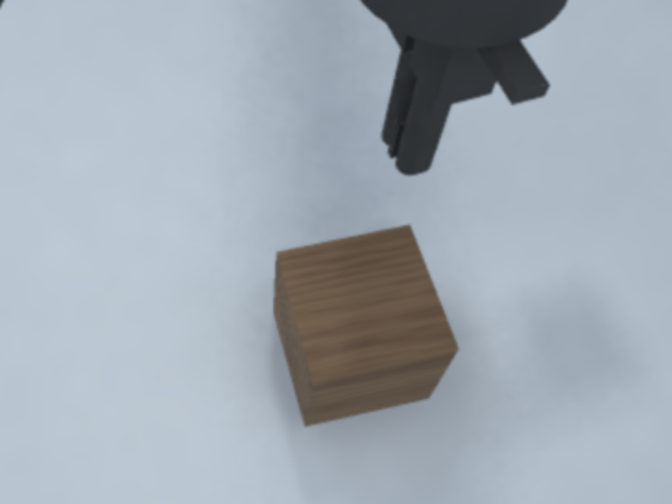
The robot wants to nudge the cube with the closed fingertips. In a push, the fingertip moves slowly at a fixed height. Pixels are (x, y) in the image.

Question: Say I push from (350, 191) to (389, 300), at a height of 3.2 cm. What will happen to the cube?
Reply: It slides, and turns clockwise by about 30° (seen from above).
